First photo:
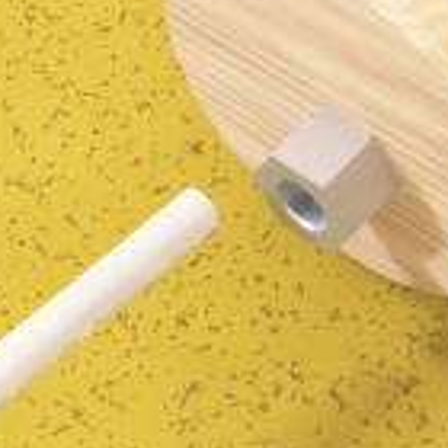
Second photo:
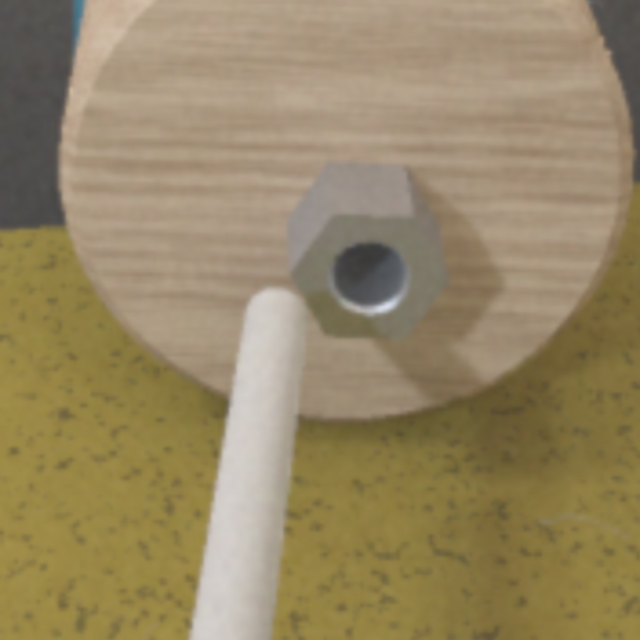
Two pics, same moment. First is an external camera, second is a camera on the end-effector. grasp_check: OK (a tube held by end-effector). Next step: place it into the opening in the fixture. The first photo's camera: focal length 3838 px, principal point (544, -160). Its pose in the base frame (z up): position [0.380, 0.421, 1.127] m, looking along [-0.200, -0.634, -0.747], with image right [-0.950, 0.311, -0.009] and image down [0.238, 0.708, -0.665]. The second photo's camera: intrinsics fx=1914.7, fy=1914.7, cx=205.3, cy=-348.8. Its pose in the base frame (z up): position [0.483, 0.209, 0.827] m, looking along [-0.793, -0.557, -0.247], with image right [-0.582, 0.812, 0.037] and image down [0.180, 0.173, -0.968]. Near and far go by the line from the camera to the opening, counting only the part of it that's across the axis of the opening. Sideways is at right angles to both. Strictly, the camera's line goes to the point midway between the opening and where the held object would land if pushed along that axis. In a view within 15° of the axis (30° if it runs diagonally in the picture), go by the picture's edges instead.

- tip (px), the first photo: (203, 207)
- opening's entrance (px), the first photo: (300, 205)
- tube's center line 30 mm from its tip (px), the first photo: (36, 344)
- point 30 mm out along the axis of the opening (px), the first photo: (153, 355)
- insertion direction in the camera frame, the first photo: [0.61, -0.60, 0.53]
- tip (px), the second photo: (277, 316)
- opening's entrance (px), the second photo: (369, 277)
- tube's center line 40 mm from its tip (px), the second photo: (238, 588)
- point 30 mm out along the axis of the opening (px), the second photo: (390, 458)
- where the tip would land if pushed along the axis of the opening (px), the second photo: (275, 272)
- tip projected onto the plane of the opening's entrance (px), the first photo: (242, 168)
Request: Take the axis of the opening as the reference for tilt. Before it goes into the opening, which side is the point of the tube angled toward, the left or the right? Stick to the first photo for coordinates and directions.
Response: It's angled toward the right.
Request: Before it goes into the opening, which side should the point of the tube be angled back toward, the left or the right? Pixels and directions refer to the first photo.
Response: It should be angled back toward the left.
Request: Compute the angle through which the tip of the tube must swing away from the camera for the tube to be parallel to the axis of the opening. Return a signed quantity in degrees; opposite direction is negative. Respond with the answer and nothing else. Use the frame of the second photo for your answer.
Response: -0.8
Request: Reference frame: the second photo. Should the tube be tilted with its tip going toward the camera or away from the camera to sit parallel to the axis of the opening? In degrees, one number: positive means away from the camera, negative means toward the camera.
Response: -0.8
